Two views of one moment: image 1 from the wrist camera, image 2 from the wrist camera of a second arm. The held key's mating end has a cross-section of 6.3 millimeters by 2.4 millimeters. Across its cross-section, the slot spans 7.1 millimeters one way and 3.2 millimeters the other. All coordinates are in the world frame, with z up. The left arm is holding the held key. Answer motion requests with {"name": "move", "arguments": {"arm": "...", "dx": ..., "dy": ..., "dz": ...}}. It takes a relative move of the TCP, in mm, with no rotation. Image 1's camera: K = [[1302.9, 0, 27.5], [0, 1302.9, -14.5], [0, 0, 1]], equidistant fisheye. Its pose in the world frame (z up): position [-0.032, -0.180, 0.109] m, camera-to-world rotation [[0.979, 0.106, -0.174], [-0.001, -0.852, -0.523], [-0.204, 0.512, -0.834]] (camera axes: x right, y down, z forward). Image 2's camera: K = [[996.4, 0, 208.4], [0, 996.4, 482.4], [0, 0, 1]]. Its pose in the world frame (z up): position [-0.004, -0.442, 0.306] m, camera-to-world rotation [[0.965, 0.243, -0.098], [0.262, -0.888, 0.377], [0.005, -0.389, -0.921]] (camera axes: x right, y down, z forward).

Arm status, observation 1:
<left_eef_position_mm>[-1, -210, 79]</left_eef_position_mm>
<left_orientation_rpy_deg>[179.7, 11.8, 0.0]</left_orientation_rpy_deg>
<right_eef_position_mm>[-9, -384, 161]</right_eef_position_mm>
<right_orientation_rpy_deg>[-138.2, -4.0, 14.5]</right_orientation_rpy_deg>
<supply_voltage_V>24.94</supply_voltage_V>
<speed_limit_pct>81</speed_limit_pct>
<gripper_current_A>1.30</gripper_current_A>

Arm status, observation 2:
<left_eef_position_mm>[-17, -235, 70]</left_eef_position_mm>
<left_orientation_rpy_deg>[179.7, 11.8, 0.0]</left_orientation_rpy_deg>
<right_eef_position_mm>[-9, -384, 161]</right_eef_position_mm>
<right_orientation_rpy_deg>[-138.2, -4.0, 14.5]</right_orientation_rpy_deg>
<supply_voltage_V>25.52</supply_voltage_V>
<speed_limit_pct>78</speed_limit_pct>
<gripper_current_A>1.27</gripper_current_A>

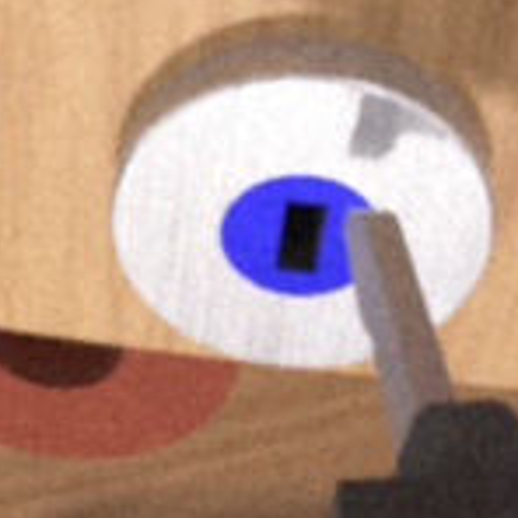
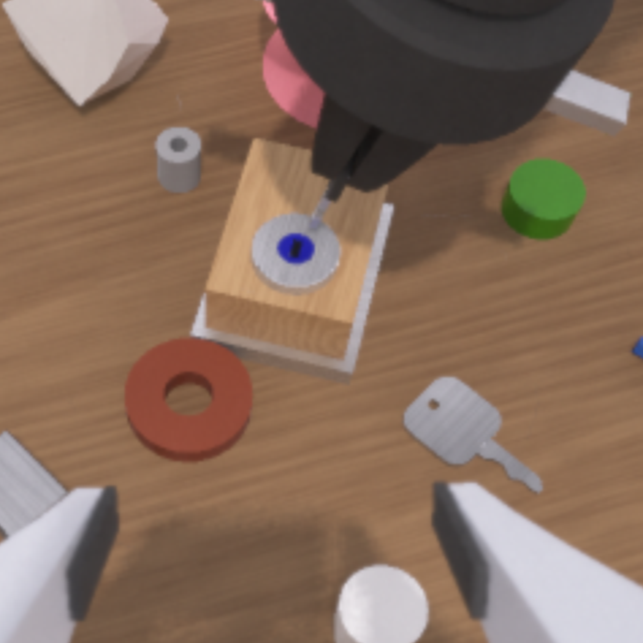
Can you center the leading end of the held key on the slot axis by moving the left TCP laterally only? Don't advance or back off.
{"name": "move", "arguments": {"arm": "left", "dx": -4, "dy": -7, "dz": 0}}

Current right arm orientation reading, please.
[-138.2, -4.0, 14.5]
